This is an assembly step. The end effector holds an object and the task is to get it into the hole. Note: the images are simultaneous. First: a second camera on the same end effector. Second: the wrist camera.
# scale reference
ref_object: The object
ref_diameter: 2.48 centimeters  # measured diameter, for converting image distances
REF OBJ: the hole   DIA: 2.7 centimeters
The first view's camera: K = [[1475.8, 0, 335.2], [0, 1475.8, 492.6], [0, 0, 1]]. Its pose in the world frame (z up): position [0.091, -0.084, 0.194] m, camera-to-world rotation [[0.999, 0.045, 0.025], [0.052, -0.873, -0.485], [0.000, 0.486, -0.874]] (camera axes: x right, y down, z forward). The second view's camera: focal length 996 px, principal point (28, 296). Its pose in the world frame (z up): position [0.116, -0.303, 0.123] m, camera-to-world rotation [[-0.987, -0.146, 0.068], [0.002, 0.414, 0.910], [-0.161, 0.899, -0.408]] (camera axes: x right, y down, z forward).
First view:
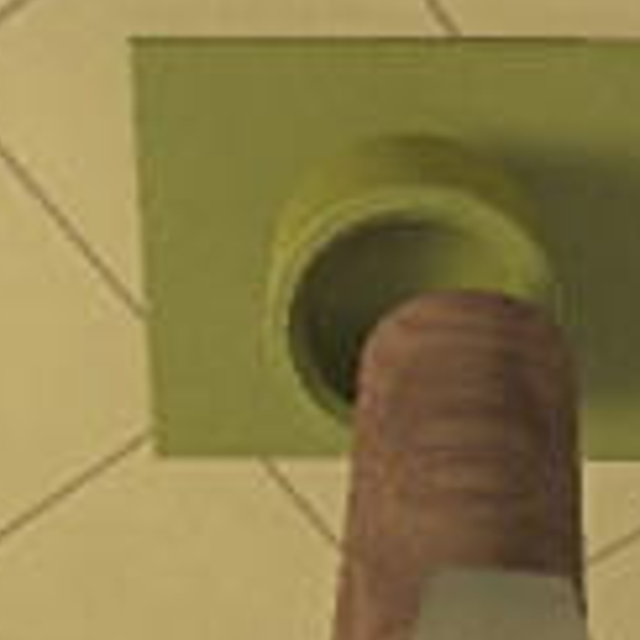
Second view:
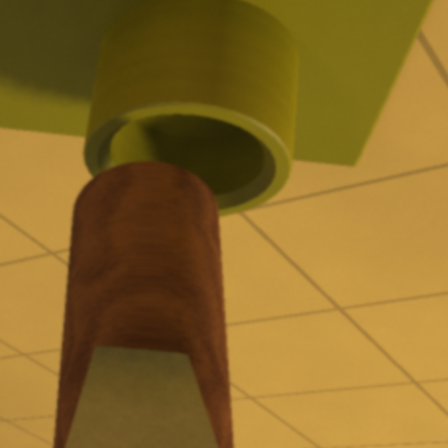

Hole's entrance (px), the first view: (413, 331)
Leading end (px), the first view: (468, 372)
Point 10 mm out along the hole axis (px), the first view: (417, 364)
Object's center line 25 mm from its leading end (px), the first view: (462, 535)
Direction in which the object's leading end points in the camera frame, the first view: [0.09, -0.73, 0.68]
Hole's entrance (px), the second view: (185, 166)
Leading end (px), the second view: (144, 217)
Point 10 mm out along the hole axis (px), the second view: (179, 216)
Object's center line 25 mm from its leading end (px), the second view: (143, 327)
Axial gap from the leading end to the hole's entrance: 0.0113 m
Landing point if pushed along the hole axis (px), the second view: (152, 161)
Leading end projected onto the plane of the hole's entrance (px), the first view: (461, 333)
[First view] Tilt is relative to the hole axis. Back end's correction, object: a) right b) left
a
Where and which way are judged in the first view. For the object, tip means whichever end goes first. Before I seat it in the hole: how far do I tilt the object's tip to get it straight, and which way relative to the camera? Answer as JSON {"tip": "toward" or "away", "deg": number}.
{"tip": "away", "deg": 17}
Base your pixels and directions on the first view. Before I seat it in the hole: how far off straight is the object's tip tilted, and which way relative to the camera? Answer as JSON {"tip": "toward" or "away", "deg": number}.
{"tip": "toward", "deg": 17}
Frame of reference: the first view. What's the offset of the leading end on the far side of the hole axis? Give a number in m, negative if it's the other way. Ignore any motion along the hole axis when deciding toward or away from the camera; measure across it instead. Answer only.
0.0014
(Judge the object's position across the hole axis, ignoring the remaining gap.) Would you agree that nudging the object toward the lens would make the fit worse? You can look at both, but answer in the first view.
No
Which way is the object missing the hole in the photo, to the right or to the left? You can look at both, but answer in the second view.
It's missing it to the left.
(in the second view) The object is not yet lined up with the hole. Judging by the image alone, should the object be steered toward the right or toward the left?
Toward the right
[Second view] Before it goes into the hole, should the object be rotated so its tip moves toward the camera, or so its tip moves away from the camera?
It should be rotated so its tip moves toward the camera.
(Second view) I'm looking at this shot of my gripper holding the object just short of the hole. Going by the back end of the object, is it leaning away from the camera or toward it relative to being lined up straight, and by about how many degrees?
Toward the camera, 18°
